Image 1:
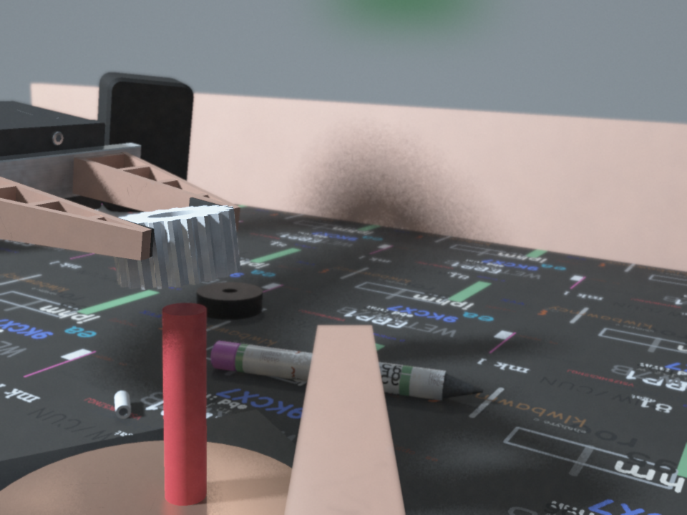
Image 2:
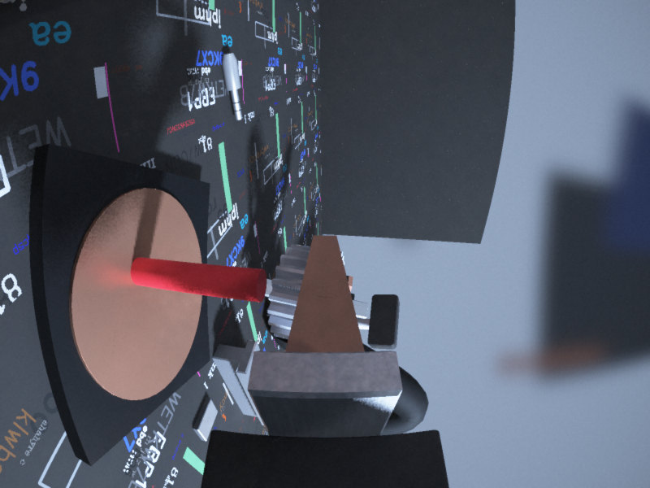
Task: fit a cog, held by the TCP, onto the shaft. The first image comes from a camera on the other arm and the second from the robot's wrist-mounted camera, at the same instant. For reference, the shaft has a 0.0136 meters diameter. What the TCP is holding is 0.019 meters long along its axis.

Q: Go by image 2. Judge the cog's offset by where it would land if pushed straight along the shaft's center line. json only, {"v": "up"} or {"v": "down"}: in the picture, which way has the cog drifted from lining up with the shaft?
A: {"v": "down"}
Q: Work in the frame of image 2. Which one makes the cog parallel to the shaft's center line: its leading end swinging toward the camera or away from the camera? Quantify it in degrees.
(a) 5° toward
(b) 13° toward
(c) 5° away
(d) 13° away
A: a
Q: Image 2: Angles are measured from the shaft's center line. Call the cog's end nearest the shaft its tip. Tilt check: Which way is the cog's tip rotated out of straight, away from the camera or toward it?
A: The tip is rotated 5° away from the camera.
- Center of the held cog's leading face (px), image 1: [180, 275]
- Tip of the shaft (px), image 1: [184, 309]
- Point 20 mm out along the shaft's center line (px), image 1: [183, 246]
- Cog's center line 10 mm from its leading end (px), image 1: [176, 243]
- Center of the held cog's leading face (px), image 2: [286, 290]
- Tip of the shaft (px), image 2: [261, 285]
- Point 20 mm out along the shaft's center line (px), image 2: [310, 289]
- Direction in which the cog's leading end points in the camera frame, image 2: [-0.97, -0.15, 0.21]
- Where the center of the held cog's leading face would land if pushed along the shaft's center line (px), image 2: [261, 288]
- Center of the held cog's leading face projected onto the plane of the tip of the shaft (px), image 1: [180, 308]
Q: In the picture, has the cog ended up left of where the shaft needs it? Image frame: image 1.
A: Yes
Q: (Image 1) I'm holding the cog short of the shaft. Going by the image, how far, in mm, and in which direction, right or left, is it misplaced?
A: 1 mm, left
